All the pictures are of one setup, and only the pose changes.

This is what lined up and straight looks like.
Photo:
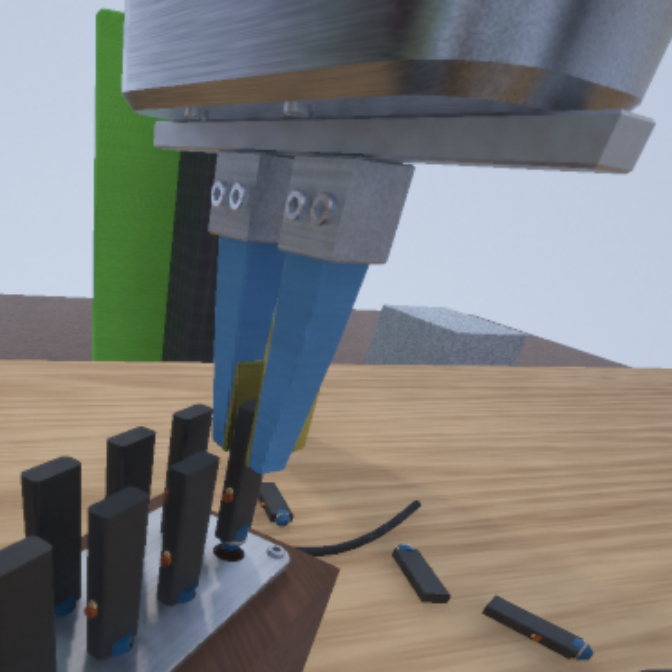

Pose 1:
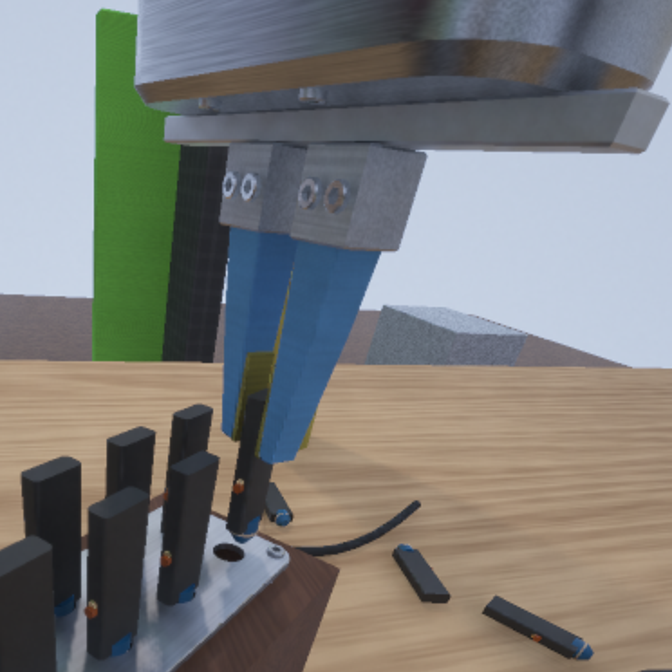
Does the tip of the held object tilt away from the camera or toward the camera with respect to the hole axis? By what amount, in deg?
toward, 2°
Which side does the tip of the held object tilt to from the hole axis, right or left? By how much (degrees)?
right, 1°
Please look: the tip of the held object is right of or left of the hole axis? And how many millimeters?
right, 3.1 mm
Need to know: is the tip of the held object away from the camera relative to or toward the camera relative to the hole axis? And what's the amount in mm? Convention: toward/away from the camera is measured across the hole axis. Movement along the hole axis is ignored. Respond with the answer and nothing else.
away, 2.2 mm

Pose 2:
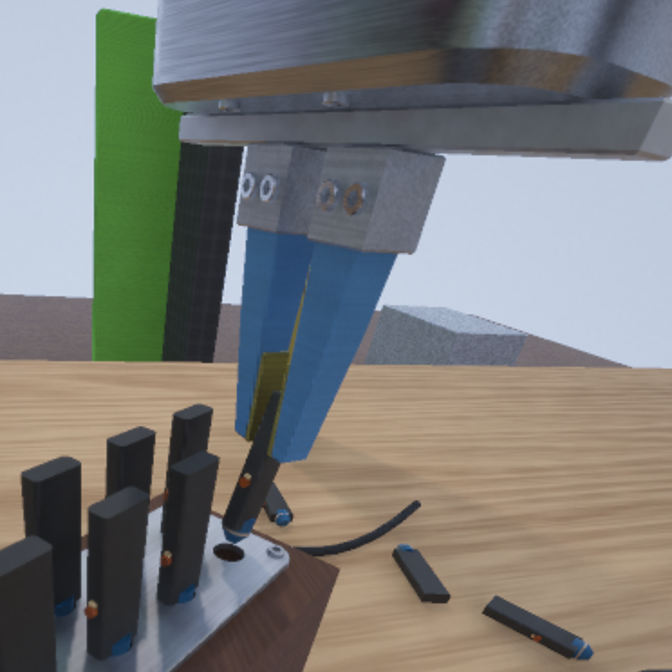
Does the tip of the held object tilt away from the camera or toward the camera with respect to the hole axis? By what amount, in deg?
toward, 9°
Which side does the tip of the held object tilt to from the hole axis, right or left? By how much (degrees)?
left, 10°
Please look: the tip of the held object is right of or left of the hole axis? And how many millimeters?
0.0 mm
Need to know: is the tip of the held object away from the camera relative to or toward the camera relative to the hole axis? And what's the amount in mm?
0.0 mm

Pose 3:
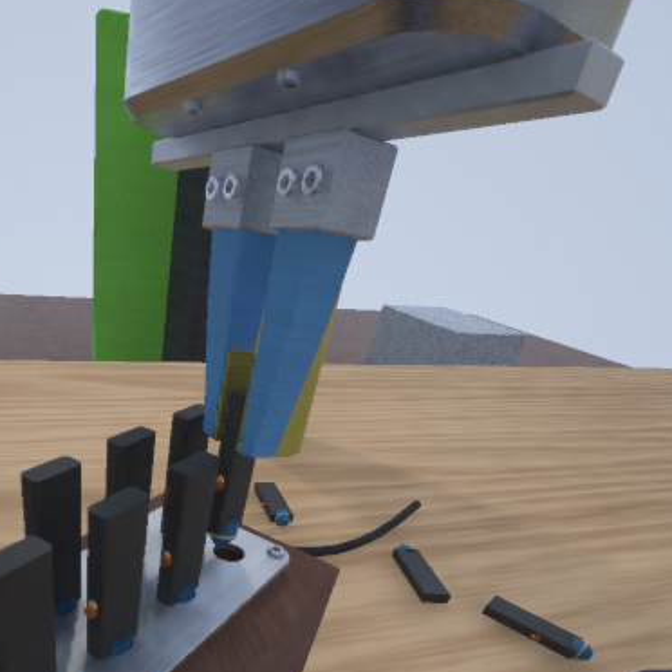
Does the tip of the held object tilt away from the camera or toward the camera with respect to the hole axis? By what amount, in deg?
toward, 8°
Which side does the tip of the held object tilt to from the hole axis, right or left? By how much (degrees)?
0°
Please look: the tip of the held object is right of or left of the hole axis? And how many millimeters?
left, 3.4 mm
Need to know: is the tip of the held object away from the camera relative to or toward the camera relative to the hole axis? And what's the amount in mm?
toward, 3.1 mm

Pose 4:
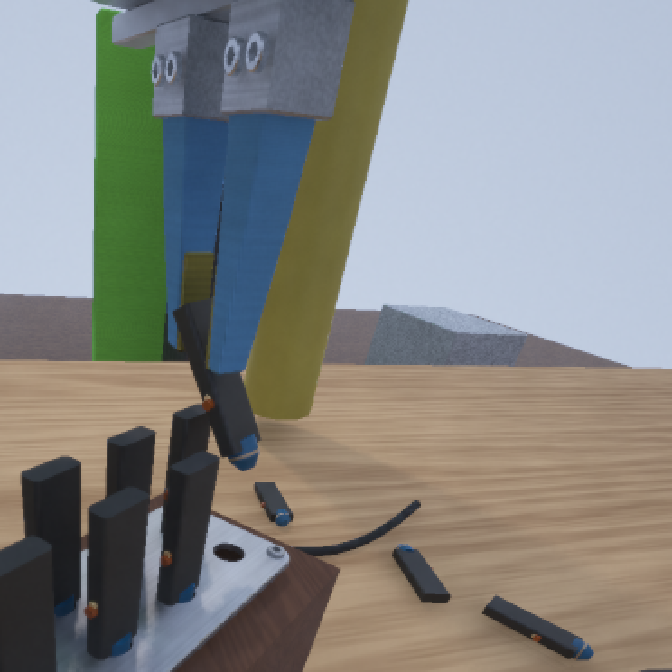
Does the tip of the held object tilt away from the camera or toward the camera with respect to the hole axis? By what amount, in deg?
toward, 14°
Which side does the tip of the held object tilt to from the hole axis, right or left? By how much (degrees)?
right, 29°
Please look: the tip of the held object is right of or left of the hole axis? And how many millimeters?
right, 0.7 mm
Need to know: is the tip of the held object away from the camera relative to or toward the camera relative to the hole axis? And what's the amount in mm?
away, 1.9 mm
